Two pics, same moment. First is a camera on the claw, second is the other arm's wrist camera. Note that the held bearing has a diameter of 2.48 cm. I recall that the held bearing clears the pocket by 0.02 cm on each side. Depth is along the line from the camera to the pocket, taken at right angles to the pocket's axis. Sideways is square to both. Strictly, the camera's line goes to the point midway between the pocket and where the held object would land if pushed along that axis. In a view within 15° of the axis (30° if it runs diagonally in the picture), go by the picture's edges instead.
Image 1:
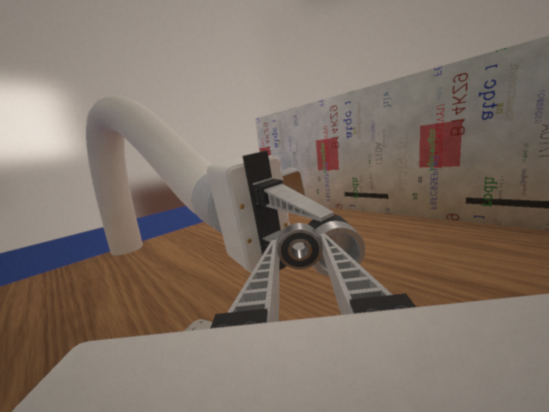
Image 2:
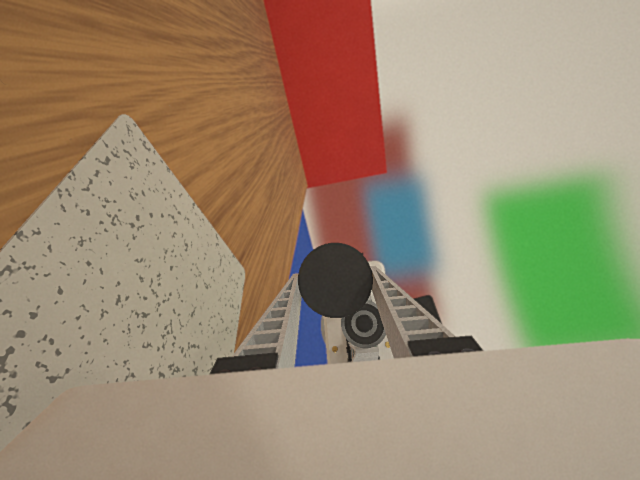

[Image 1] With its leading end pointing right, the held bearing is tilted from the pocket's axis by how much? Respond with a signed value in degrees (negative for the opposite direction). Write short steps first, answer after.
Leading end at (298, 242)
10 mm back along its center line: (300, 251)
If it were straight, that would be at (302, 251)
The difference has a component of 1.9 px left
At about 1.83 px/mm, that's 1.9 / 1.83 = 1.0 mm
Its tail end leans asin(1.0 / 10) = 6° that way, so its leading end points right
Answer: +6

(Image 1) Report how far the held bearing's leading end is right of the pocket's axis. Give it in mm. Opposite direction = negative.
-17.5

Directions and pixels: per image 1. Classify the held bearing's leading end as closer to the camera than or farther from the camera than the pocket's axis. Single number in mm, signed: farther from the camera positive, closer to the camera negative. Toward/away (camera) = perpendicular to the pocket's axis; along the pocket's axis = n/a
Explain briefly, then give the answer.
Leading end at (298, 242), pocket at (338, 253)
Gap along the axis ≈ 1.6 mm
Pushed straight in, it lands at (298, 241)
Its miss has a component of 29.3 px closer to the camera
Scale that way ≈ 1.45 px/mm
Offset = 29.3 / 1.45 = 20.2 mm
Answer: -20.2
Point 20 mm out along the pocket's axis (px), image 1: (351, 272)
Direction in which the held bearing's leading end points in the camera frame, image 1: [0.03, -0.30, 0.95]
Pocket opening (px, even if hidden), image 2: (335, 281)
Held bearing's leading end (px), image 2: (364, 323)
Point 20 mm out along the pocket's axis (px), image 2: (335, 282)
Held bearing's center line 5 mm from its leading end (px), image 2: (363, 323)
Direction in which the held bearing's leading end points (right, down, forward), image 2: [-0.10, -0.30, -0.95]
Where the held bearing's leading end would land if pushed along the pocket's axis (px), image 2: (364, 323)

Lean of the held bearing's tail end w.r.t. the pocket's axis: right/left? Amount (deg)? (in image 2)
Right, 2°

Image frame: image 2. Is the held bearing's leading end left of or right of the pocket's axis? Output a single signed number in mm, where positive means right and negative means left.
+15.1

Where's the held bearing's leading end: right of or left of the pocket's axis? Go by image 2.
Right

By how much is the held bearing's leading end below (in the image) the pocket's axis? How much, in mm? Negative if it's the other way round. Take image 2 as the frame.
+22.0
